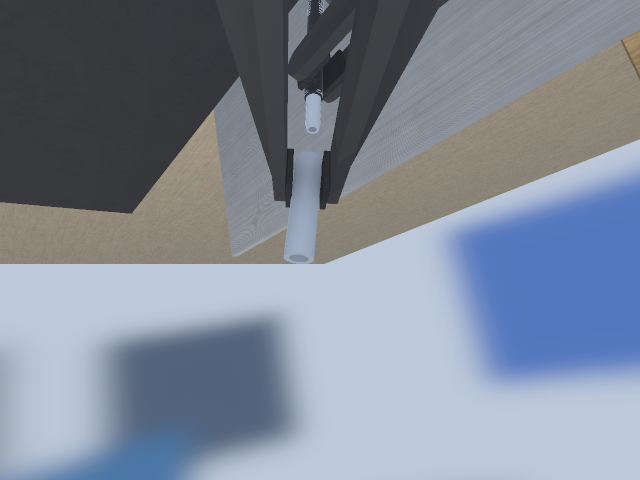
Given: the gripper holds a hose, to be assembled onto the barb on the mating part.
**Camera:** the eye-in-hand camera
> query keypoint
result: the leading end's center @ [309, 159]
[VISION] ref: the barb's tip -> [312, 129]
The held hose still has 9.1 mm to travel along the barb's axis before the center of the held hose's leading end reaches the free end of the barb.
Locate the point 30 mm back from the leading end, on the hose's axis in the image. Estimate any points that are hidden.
[301, 231]
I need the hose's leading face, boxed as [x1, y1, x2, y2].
[296, 150, 322, 167]
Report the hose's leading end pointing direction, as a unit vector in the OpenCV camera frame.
[0.08, -0.91, 0.42]
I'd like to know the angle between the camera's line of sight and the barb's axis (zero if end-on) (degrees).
51°
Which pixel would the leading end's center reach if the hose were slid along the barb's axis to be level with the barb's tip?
[309, 139]
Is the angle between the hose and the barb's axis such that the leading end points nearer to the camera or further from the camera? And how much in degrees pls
Further, 3°
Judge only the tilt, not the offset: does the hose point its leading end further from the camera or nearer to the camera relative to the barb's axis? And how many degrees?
Further, 3°
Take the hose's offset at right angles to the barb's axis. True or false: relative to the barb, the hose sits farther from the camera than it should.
True
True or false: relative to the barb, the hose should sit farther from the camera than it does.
False
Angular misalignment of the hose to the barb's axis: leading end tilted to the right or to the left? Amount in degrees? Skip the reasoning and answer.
Right, 4°
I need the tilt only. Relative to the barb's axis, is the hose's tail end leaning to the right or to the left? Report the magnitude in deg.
Left, 4°
